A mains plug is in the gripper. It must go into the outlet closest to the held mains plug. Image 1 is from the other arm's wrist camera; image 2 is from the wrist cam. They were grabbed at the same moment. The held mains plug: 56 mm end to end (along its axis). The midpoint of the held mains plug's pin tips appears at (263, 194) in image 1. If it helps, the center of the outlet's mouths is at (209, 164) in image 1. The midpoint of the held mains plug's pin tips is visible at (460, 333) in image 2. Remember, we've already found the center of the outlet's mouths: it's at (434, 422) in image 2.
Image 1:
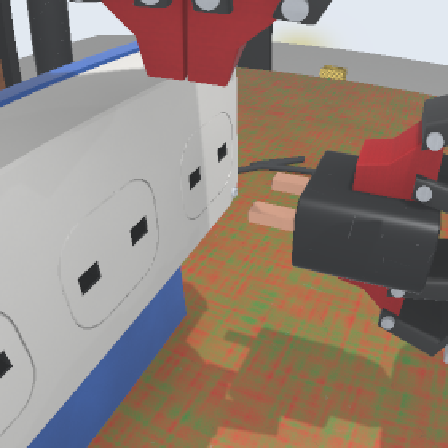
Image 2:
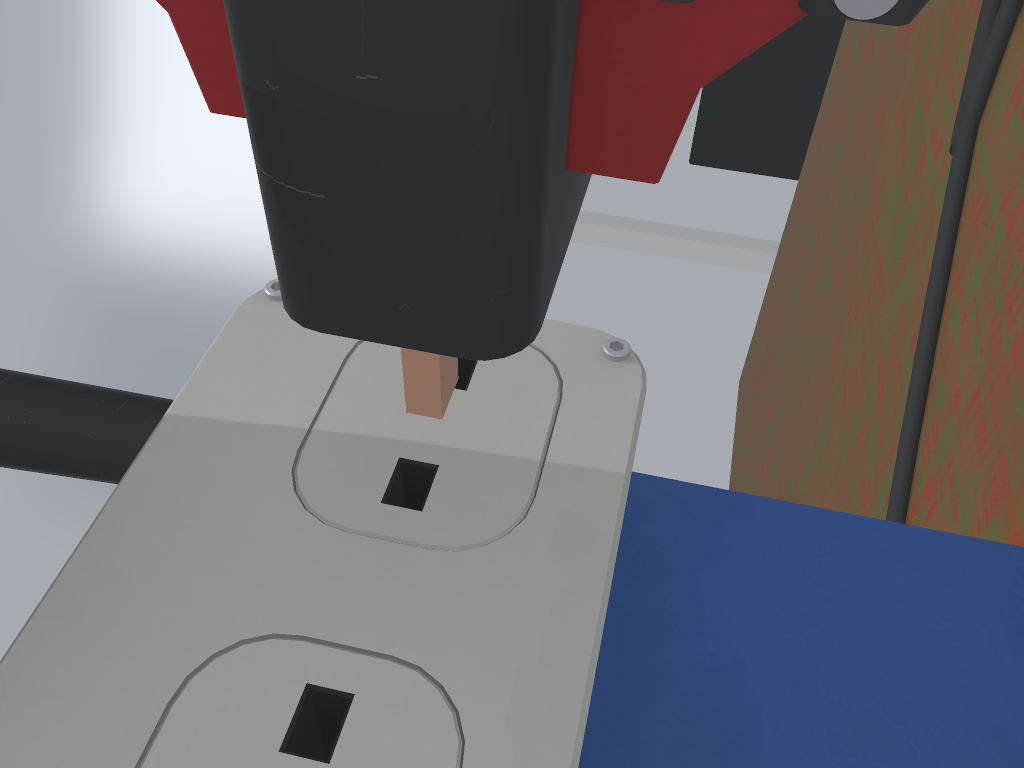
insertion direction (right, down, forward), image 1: [-0.91, -0.18, 0.37]
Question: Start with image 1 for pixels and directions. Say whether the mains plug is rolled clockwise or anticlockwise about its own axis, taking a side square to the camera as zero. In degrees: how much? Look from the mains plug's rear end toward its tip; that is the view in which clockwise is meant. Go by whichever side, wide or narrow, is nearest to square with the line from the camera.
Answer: anticlockwise, 31°
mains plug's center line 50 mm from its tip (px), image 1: (412, 224)
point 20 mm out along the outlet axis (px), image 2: (429, 313)
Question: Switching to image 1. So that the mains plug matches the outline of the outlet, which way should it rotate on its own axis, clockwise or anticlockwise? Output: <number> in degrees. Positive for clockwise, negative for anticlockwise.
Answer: -1
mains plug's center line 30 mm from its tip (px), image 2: (454, 99)
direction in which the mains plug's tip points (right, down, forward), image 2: [-0.03, 0.70, 0.71]
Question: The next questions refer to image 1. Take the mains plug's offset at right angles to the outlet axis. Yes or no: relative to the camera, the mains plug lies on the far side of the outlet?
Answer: No
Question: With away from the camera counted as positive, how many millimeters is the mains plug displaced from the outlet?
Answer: -1 mm
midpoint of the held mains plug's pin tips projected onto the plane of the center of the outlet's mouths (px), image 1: (204, 182)
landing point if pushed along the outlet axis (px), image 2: (461, 454)
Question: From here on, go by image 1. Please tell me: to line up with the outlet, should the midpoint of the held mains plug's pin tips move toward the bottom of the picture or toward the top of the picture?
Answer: up
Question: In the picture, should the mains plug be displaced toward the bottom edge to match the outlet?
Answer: No
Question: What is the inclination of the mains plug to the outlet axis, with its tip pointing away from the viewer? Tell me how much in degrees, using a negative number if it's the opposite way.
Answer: 0
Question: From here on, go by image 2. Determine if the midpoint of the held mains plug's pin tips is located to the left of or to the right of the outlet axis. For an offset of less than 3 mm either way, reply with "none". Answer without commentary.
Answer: right
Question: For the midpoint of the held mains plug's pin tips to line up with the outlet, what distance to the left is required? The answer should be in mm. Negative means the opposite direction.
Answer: 4
